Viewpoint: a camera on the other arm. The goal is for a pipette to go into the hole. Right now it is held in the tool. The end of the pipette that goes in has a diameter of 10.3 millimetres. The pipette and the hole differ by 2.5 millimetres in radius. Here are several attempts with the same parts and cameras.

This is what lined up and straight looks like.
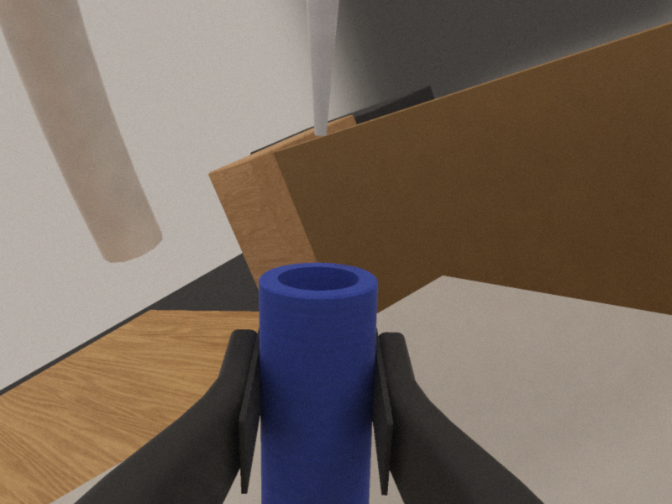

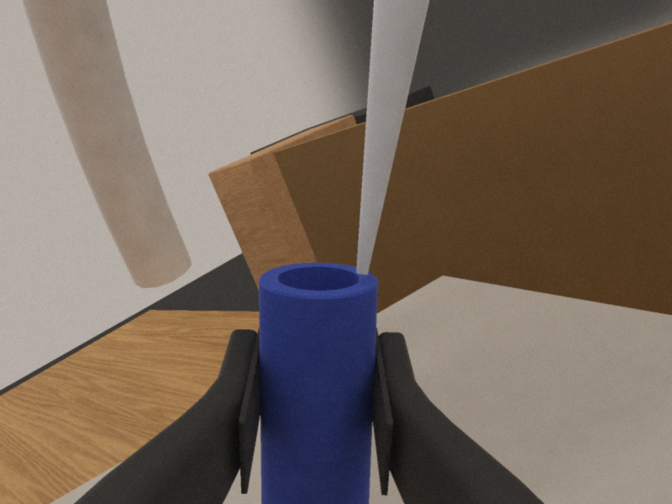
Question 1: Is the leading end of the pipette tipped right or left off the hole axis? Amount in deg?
Left, 6.6°
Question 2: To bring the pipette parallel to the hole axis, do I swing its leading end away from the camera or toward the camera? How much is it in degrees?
Away, 8.3°
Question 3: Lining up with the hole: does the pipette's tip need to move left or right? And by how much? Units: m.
Left, 0.0080 m

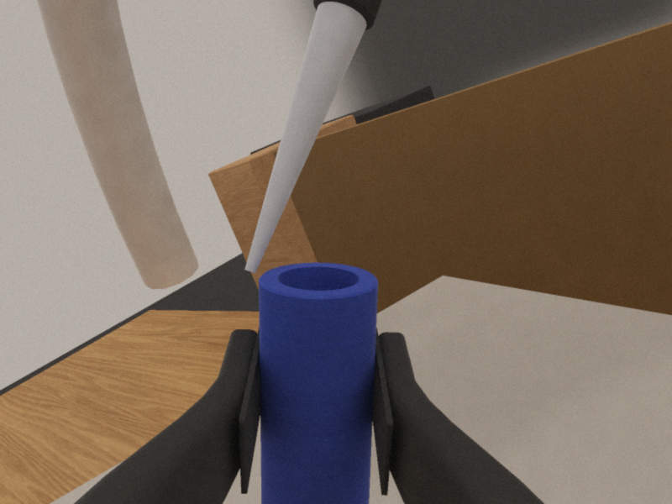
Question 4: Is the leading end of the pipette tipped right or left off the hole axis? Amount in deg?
Left, 19.6°
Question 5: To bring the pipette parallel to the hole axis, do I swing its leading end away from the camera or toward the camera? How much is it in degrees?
Away, 18.5°
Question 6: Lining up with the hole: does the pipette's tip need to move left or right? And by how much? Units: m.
Right, 0.0129 m

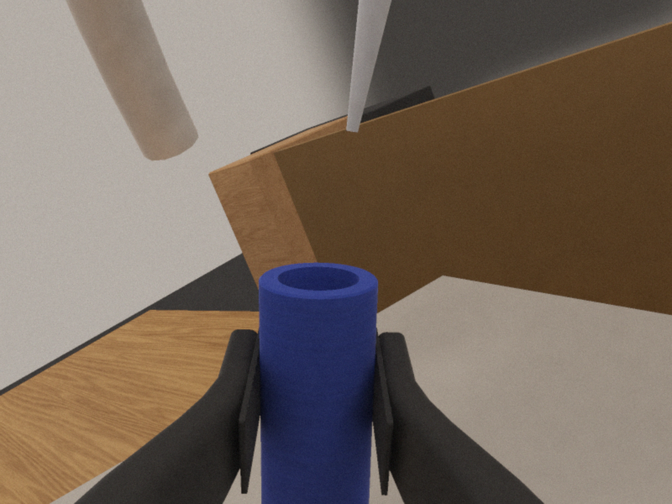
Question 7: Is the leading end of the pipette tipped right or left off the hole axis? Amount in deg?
Left, 8.6°
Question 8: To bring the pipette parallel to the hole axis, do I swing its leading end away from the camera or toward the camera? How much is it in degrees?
Away, 3.9°
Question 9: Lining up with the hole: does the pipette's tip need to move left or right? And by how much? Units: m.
Left, 0.0056 m

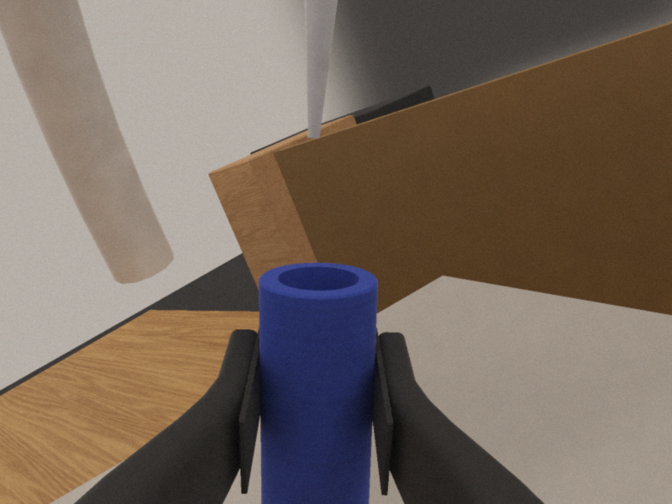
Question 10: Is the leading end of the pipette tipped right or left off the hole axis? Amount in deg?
Left, 2.4°
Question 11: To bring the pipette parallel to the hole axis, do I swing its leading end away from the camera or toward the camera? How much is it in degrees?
Toward, 1.9°
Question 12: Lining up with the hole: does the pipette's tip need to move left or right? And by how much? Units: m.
Right, 0.0012 m

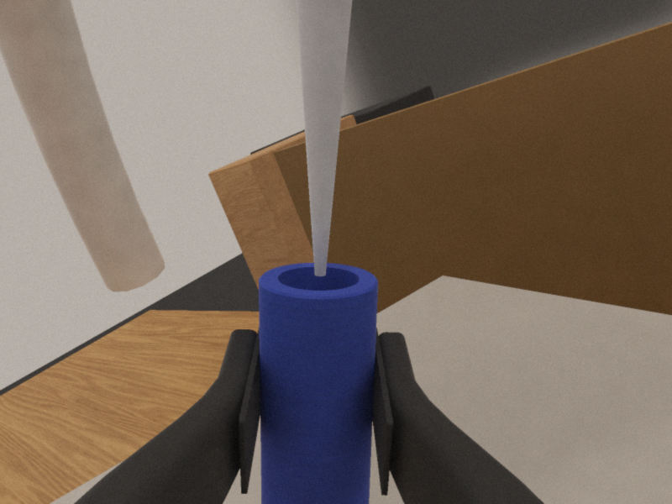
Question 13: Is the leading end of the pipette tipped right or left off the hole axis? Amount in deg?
0.0°
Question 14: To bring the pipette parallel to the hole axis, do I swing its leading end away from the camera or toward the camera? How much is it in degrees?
0.0°
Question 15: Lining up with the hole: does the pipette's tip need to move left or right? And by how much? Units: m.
Left, 0.0003 m

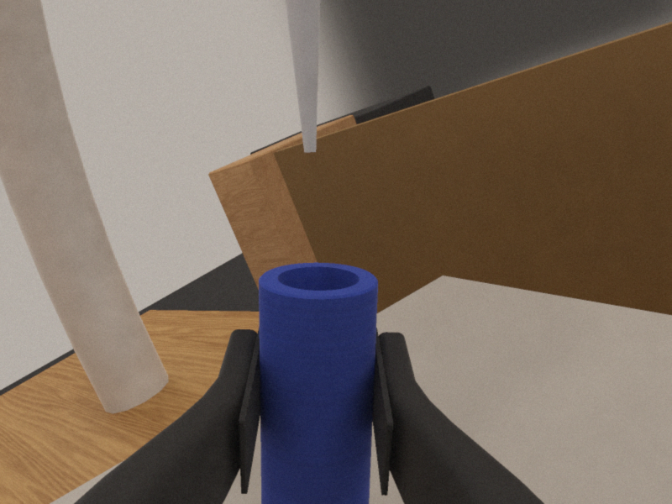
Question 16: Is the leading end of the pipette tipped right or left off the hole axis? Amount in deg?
Right, 3.5°
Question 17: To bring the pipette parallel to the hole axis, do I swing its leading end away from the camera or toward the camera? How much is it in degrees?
Away, 3.0°
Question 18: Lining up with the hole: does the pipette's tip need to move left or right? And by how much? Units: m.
Right, 0.0018 m

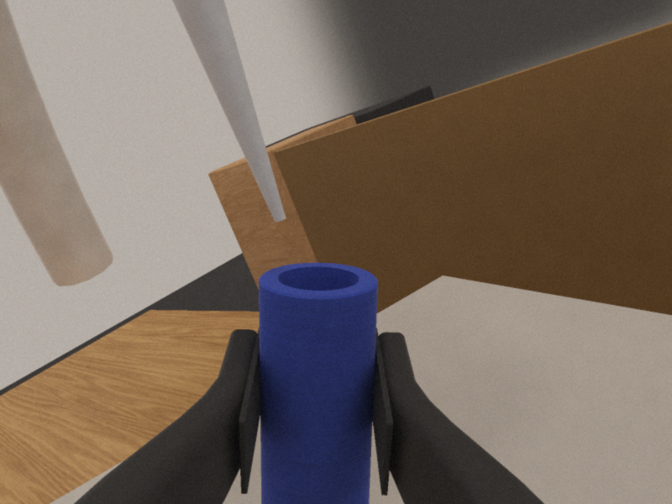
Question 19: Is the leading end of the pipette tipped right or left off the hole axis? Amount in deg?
Right, 20.1°
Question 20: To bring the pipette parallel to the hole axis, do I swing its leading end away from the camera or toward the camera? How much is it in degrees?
Away, 2.4°
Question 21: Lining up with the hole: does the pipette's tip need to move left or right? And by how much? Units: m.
Right, 0.0071 m
